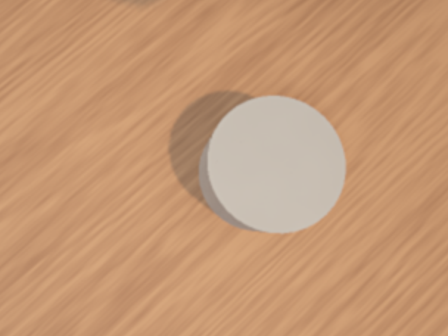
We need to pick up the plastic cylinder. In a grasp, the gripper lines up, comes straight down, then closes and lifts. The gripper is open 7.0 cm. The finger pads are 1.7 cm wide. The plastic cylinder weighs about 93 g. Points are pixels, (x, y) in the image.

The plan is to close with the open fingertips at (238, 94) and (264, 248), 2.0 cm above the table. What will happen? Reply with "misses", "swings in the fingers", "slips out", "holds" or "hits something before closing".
holds
